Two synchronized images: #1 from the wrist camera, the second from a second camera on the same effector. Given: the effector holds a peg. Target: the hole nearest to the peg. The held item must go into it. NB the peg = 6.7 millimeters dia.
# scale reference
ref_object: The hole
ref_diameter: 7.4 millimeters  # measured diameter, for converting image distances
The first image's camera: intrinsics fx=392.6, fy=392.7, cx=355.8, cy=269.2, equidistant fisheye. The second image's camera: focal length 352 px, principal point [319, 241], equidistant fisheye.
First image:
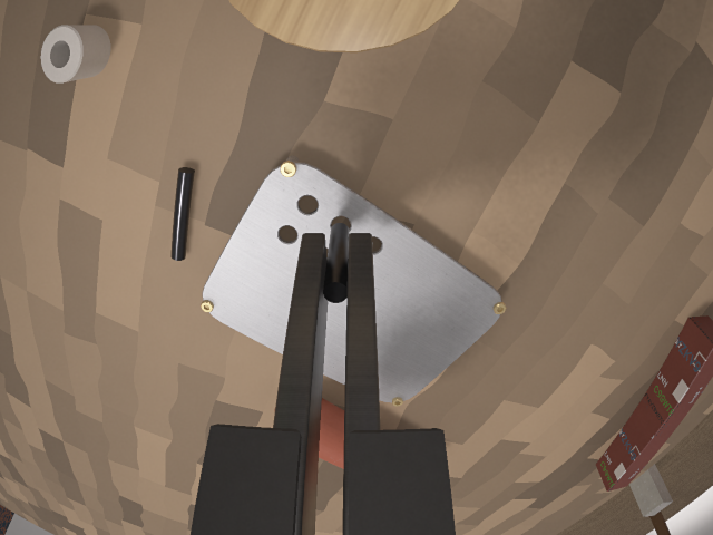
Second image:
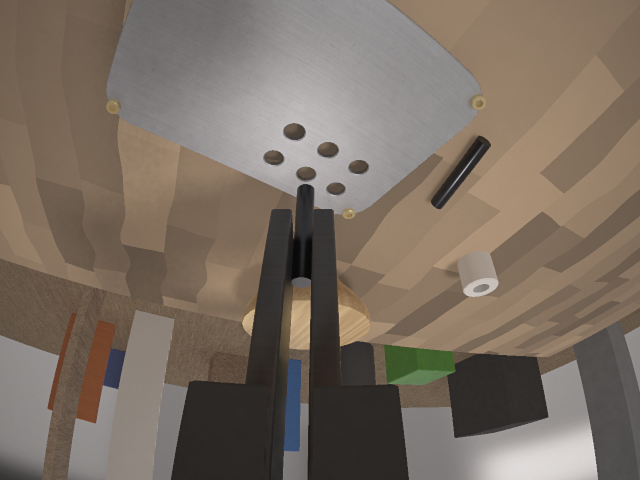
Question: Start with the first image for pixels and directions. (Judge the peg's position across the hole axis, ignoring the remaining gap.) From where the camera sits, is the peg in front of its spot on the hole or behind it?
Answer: in front
